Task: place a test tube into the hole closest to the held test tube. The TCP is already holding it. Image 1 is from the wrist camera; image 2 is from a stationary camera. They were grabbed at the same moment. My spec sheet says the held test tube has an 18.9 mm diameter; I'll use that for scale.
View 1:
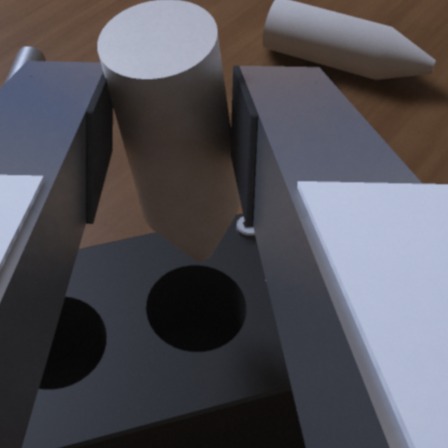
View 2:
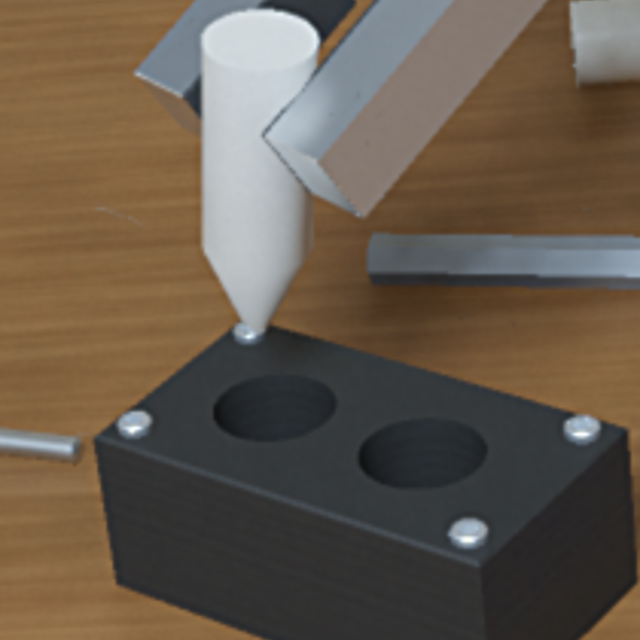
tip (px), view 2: (256, 321)
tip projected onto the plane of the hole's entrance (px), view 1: (199, 302)
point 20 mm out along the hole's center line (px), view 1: (198, 250)
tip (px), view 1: (201, 251)
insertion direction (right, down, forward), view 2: [0.18, 0.86, 0.48]
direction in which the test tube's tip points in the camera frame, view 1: [0.14, 0.72, 0.68]
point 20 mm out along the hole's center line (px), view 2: (262, 311)
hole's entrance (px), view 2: (274, 407)
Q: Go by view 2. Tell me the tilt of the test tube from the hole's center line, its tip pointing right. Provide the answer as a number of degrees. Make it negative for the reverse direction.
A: -6
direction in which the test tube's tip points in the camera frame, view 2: [0.08, 0.81, 0.58]
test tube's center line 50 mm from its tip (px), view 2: (259, 80)
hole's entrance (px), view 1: (196, 306)
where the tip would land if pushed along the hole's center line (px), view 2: (267, 408)
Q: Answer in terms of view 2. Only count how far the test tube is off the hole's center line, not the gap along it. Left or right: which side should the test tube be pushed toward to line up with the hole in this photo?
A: right
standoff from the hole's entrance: 18.2 mm
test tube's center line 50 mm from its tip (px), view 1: (164, 73)
